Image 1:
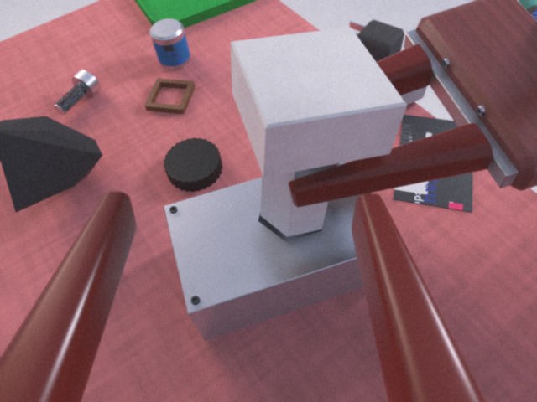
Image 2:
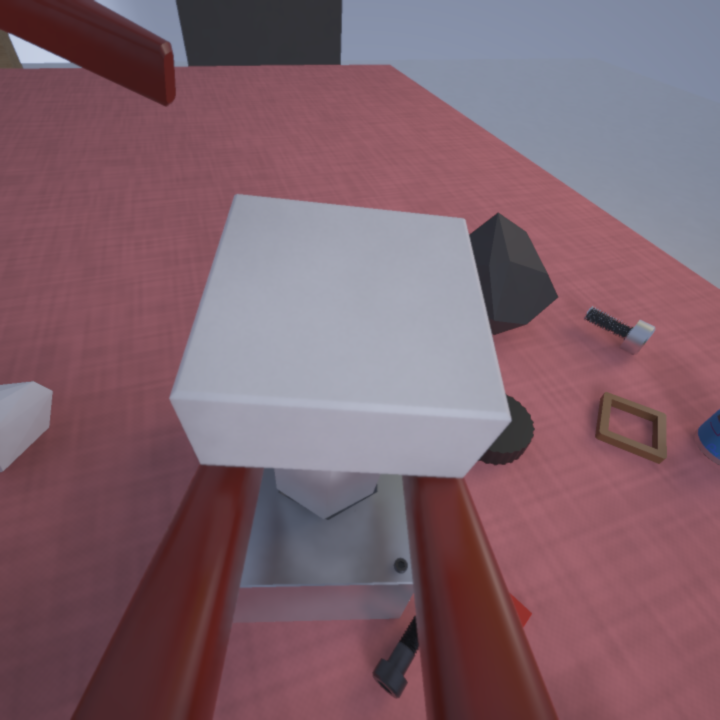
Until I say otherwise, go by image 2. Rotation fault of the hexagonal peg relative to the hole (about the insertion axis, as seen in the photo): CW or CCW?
CW
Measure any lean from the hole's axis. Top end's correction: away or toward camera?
away
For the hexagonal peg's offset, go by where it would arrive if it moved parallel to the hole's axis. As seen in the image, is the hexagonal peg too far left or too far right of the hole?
Too far left
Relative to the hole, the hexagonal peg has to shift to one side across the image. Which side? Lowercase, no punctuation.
right
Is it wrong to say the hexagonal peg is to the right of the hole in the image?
Yes
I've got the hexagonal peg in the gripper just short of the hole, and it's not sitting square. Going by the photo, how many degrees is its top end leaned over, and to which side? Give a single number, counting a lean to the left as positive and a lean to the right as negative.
-3°
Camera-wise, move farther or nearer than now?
Farther
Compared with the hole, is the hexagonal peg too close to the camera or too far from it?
Too close
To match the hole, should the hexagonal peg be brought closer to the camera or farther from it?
Farther
